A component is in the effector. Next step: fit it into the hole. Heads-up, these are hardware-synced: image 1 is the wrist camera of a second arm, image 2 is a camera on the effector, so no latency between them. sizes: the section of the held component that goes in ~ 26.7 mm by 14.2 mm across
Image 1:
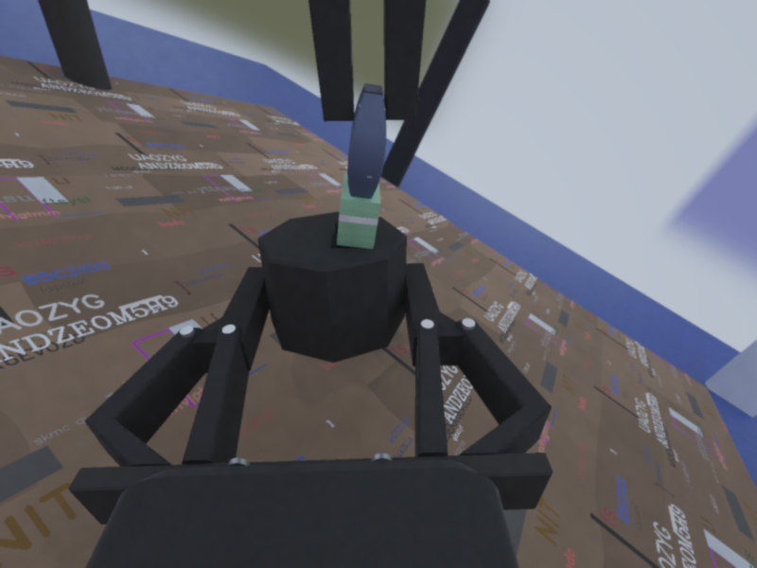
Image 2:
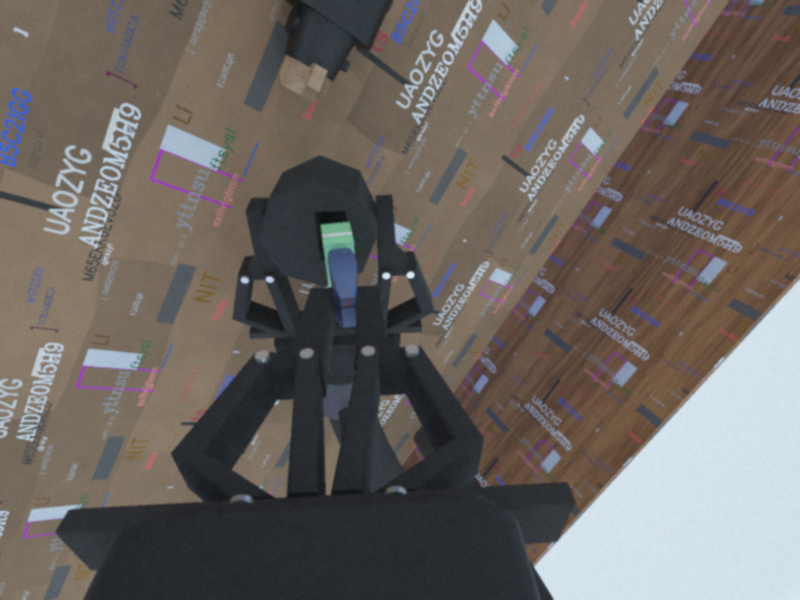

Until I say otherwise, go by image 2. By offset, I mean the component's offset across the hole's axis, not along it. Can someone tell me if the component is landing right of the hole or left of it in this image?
It's landing right of it.
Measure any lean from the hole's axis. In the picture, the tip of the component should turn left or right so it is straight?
right
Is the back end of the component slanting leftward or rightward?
It slants rightward.
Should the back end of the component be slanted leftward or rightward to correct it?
It should be slanted leftward.
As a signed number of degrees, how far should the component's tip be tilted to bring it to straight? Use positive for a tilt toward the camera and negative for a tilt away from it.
-4°
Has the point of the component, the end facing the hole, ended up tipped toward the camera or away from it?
Toward the camera
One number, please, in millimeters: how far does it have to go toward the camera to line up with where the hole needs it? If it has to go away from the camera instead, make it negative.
+2.9 mm
